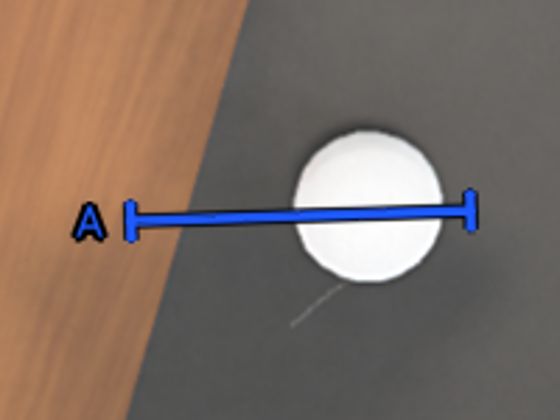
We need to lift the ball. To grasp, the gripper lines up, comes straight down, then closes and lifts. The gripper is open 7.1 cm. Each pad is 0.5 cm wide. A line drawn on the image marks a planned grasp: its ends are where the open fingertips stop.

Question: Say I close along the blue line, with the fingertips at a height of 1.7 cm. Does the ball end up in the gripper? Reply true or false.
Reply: true
